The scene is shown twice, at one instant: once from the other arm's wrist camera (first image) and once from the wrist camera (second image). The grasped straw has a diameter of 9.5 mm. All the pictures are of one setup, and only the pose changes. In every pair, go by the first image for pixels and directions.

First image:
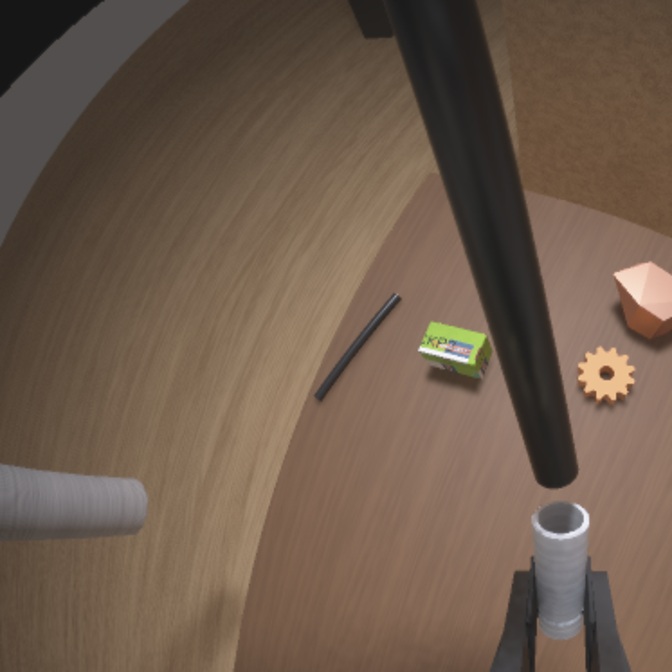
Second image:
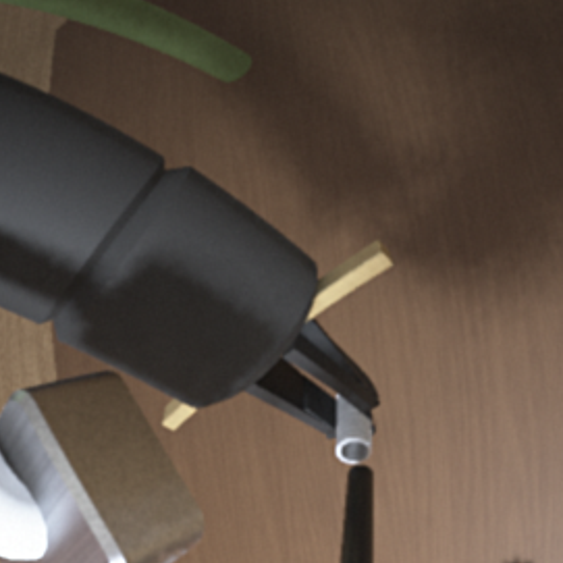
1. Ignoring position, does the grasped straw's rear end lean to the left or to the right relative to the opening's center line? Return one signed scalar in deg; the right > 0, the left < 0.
-8
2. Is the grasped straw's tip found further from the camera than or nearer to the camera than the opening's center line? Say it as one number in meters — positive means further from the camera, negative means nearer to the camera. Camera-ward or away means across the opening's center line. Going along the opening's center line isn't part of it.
0.0023
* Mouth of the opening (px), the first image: [560, 517]
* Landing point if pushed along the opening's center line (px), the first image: [556, 511]

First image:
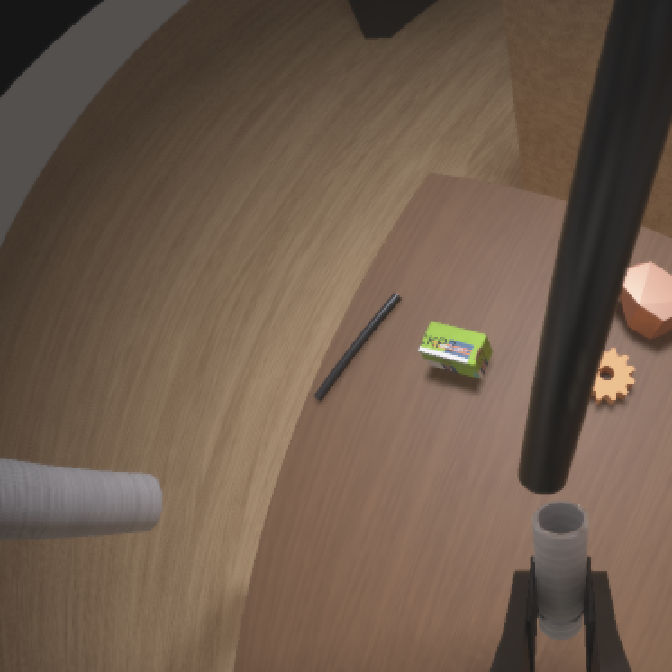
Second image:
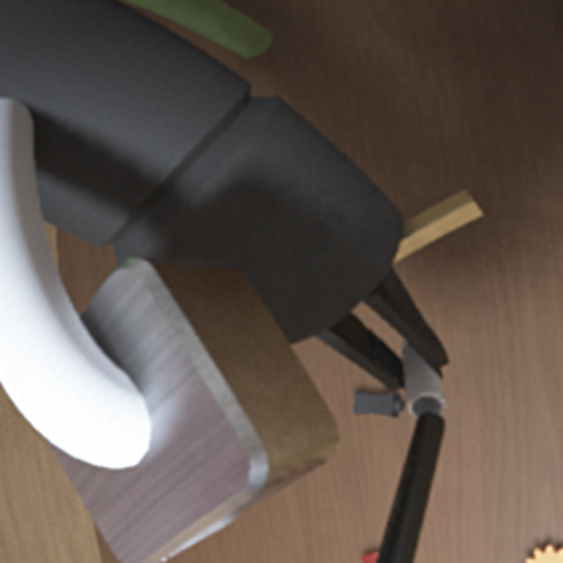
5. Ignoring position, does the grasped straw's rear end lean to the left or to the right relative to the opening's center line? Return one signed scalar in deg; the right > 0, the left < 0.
10
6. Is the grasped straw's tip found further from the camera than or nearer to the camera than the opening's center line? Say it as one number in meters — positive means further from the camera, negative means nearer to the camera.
-0.0053
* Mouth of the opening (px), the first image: [560, 517]
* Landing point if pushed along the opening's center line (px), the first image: [544, 534]

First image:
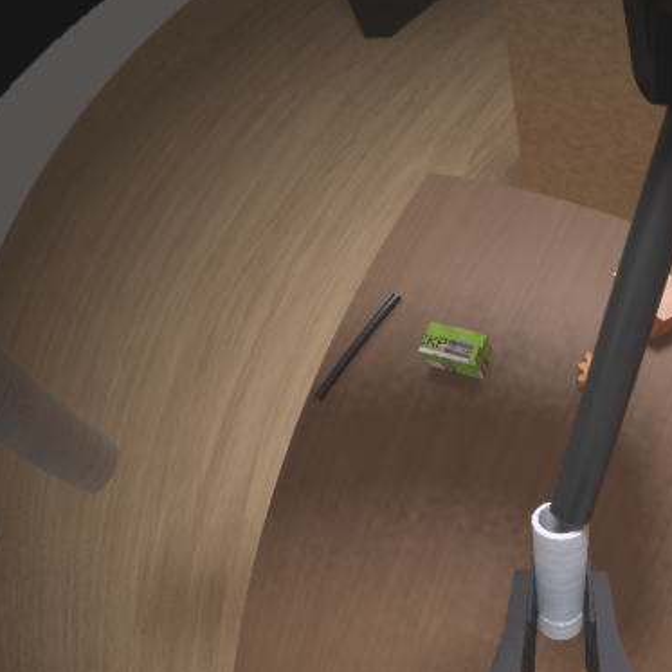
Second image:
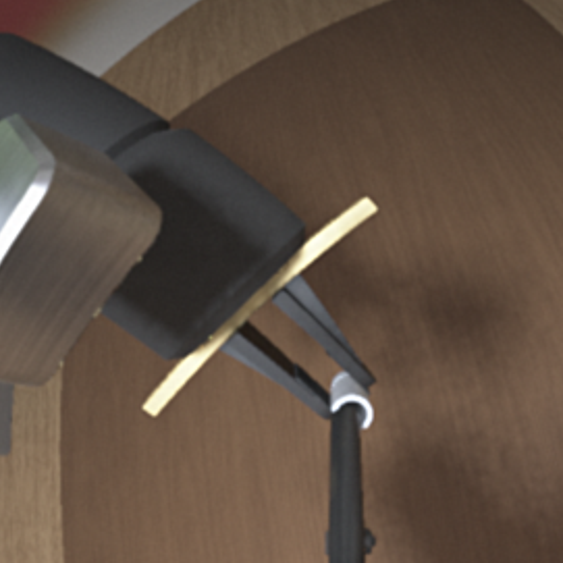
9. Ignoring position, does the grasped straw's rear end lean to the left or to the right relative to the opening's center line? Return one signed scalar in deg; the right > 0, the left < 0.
15
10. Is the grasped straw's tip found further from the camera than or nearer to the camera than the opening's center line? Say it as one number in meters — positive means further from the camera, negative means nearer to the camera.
-0.0011
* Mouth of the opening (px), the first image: [560, 517]
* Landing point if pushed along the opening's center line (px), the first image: [569, 521]

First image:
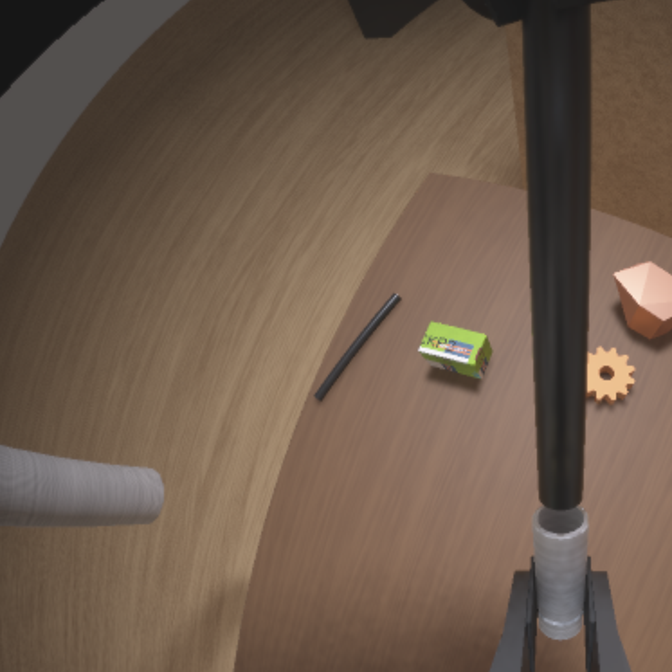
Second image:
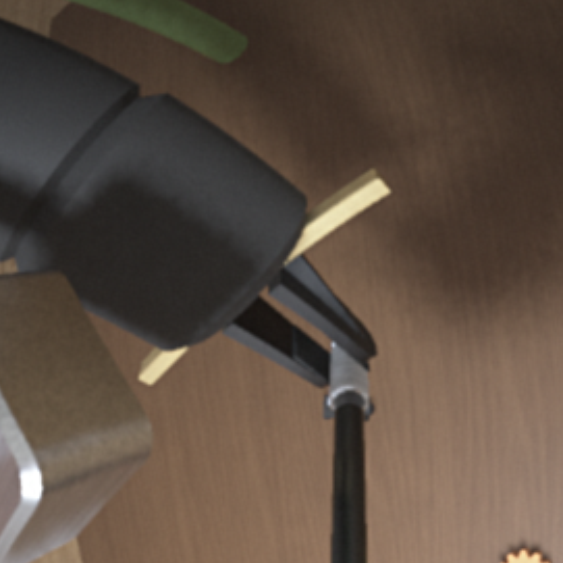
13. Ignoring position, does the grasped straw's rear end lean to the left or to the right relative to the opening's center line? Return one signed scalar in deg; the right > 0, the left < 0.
0
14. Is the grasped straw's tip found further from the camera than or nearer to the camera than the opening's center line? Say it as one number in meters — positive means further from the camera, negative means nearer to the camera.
0.0000
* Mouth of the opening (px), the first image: [560, 517]
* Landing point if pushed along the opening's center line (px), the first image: [560, 517]

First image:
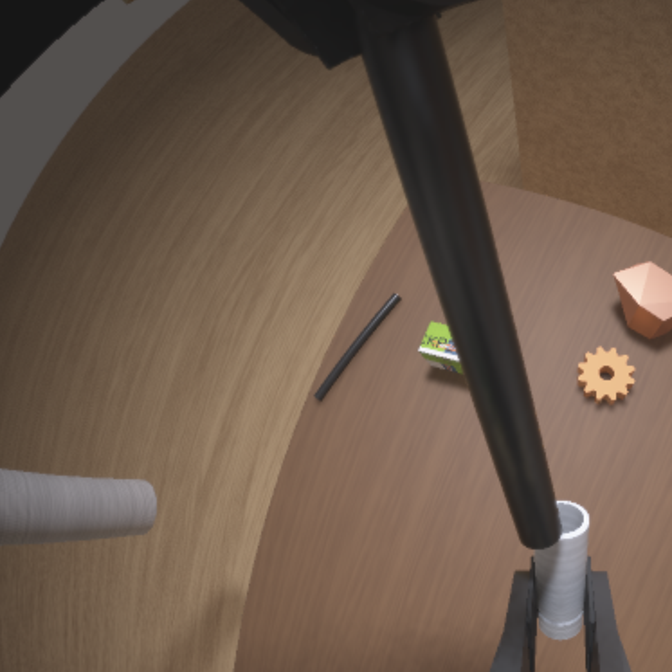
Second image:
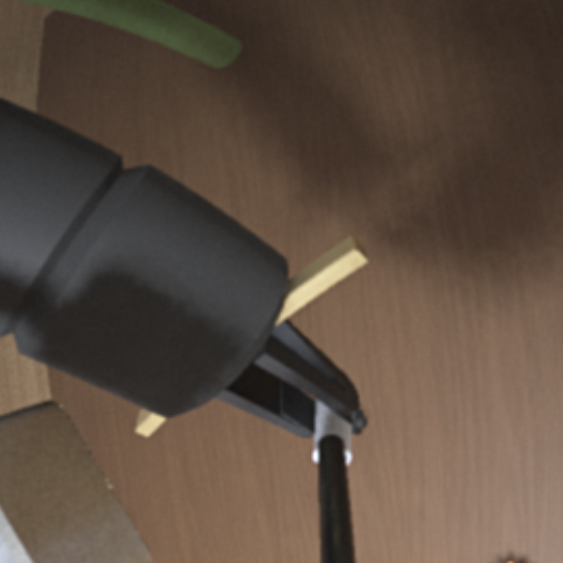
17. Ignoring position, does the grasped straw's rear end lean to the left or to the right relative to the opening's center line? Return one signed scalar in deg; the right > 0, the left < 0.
-9
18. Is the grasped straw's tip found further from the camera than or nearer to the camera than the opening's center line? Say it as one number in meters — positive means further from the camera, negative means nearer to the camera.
-0.0056
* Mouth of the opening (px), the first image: [560, 517]
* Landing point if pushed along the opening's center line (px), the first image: [540, 535]

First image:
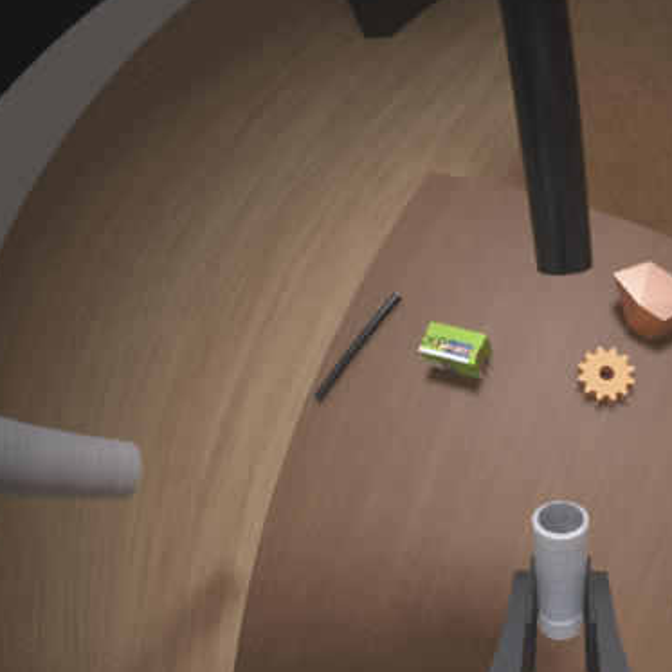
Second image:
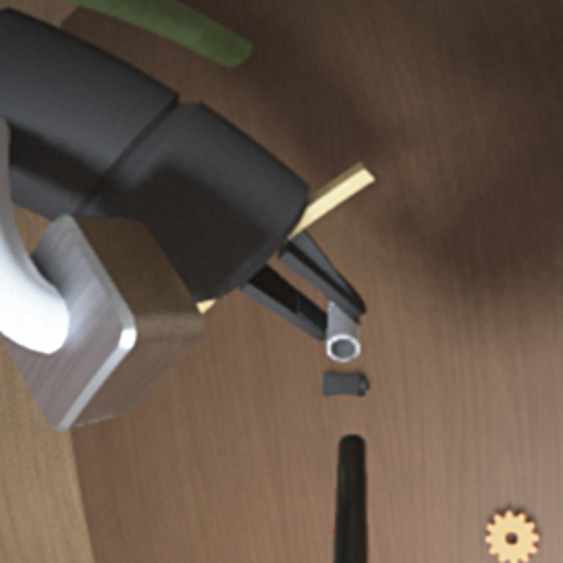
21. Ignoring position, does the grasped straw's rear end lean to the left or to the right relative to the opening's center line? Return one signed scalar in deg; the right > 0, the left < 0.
-5
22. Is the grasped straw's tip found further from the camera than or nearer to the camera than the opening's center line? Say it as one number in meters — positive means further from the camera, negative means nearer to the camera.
0.0064
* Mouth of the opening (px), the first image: [560, 517]
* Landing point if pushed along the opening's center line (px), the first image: [564, 499]
